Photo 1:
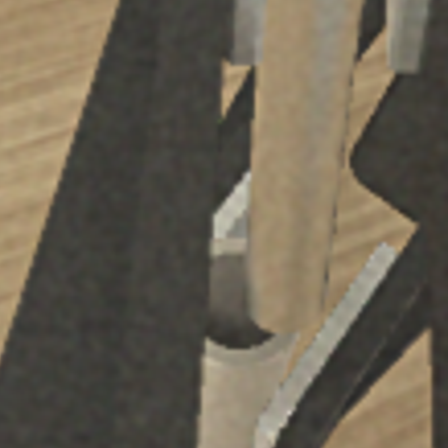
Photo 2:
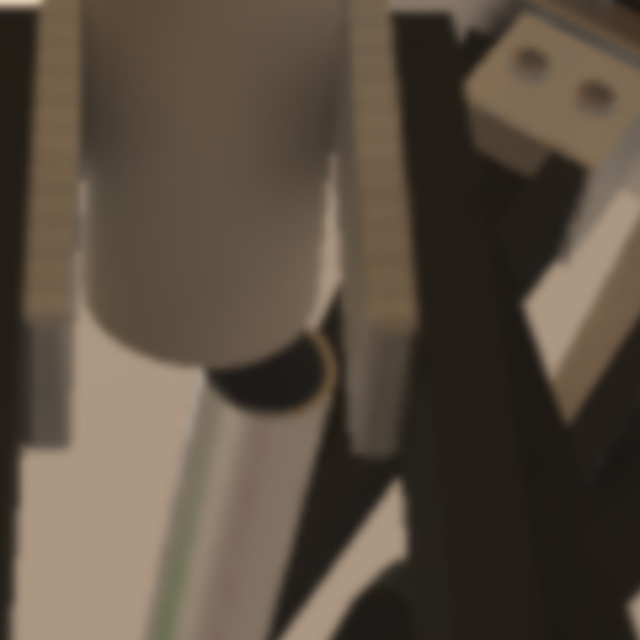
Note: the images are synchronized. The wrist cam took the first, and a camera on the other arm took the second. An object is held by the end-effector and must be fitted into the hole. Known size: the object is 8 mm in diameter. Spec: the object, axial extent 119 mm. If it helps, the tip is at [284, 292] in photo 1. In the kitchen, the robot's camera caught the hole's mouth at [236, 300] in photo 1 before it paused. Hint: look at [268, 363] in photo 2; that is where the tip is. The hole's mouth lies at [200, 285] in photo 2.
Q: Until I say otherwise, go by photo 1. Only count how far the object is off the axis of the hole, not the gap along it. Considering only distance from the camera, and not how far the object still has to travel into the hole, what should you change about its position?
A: Move it farther from the camera

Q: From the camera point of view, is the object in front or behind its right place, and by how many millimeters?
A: In front, 0.9 mm

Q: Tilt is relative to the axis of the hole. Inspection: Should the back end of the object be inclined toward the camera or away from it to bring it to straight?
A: The back end should be inclined 4° away from the camera.

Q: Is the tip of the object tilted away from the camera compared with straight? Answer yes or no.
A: yes

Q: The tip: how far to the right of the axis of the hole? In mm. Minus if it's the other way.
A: 4.1

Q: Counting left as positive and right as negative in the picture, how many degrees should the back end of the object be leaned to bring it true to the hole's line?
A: -7°

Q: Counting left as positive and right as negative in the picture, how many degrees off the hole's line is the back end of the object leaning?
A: 7°
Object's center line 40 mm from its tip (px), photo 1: [307, 49]
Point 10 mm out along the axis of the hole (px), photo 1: [254, 245]
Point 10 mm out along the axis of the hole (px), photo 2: [194, 409]
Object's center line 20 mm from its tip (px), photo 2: [221, 563]
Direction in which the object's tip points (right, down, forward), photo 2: [0.14, -0.79, -0.60]
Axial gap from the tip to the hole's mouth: 5.7 mm
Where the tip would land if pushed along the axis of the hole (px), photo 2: [273, 291]
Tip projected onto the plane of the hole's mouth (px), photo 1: [273, 323]
